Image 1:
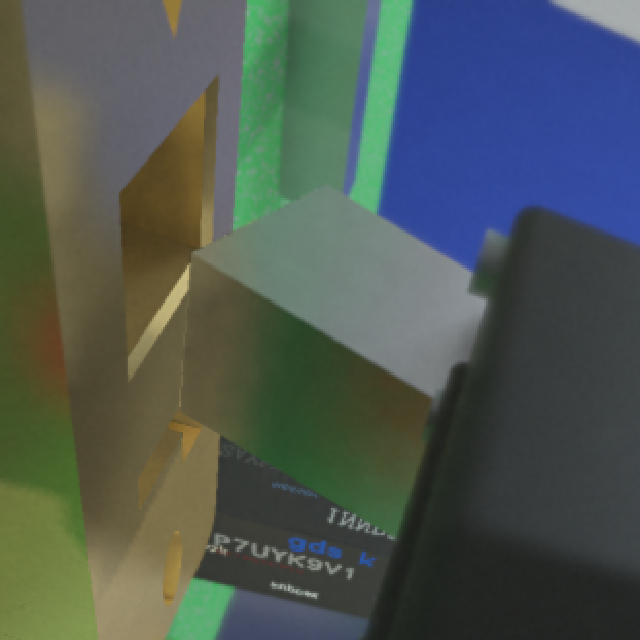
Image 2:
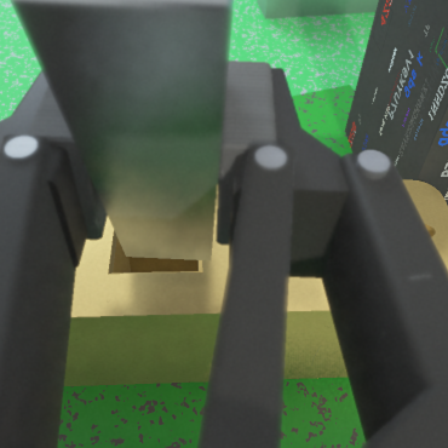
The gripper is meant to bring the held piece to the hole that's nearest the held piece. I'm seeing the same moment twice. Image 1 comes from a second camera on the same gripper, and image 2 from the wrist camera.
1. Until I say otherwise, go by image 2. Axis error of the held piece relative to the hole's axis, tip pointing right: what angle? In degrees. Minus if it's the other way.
2
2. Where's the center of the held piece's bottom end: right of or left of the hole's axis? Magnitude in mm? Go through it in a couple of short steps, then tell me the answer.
Tip at (172, 219), hole at (157, 235)
Gap along the axis ≈ 8.4 mm
Pushed straight in, it lands at (173, 239)
Its miss has a component of 15.4 px right
Scale that way ≈ 3.76 px/mm
Offset = 15.4 / 3.76 = 4.1 mm
Answer: right, 4.1 mm
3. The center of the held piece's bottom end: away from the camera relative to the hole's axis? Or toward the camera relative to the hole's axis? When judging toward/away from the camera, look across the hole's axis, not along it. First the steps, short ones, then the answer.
Image 2: tip at (172, 219), hole at (157, 235)
Image 1: tip at (250, 294), hole at (173, 228)
Let g be the gap along the axis, d the offset away from image 2's camera, and s the offset to the right in image 2
s ≈ 4.1 mm
In image 2 it looks 3.7 mm out along the axis: 0.61 g + 0.79 d - 0.02 s = 3.7
In image 1 it looks 8.5 mm out along the axis: 0.96 g + 0.19 d + 0.19 s = 8.5
Solving: g = 8.4 mm, d = -1.7 mm
Answer: toward
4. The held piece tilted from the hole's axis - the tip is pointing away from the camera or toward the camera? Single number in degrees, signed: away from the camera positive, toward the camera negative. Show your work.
If it were straight, the held piece would be seen about 39° from end-on
It's seen about 20° from end-on
Its back end leans 39 - 20 = 19° toward the camera, so its tip points away from the camera
Answer: 19
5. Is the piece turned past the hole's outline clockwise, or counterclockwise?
clockwise
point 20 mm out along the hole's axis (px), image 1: (367, 294)
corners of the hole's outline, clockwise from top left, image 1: (215, 85), (209, 251), (132, 369), (124, 197)
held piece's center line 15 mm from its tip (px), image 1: (370, 365)
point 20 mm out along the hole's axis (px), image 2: (153, 184)
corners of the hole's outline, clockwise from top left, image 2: (120, 205), (197, 204), (198, 268), (112, 270)
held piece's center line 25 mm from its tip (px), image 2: (166, 179)
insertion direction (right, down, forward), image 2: [-0.03, 0.72, 0.69]
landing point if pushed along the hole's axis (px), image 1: (168, 267)
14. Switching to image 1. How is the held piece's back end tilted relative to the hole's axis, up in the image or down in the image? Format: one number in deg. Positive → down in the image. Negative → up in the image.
13
